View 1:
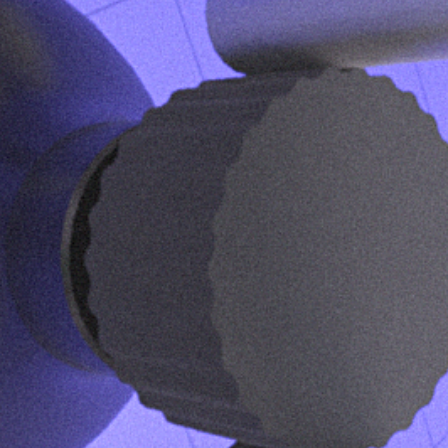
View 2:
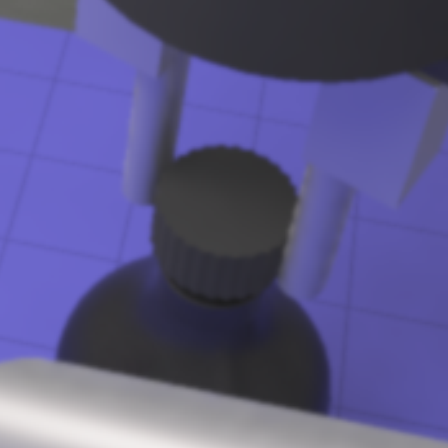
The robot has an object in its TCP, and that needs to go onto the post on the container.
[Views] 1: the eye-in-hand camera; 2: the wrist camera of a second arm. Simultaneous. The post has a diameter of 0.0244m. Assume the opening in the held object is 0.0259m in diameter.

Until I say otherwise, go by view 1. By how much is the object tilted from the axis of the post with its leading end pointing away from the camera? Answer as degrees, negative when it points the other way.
0.0
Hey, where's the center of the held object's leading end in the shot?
(232, 254)
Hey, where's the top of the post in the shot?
(177, 251)
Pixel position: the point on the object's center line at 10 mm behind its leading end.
(315, 260)
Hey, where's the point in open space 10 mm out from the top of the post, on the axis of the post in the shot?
(252, 256)
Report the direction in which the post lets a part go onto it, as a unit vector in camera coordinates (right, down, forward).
[-0.72, 0.00, 0.70]
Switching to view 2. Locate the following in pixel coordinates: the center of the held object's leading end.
(219, 241)
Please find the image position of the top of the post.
(215, 261)
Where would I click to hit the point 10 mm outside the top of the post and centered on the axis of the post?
(221, 234)
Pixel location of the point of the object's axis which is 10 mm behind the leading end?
(225, 212)
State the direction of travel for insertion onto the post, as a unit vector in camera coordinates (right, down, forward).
[-0.05, 0.70, 0.72]
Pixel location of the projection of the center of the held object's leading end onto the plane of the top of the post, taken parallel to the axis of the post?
(215, 261)
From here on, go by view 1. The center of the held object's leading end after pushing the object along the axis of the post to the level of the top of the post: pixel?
(177, 250)
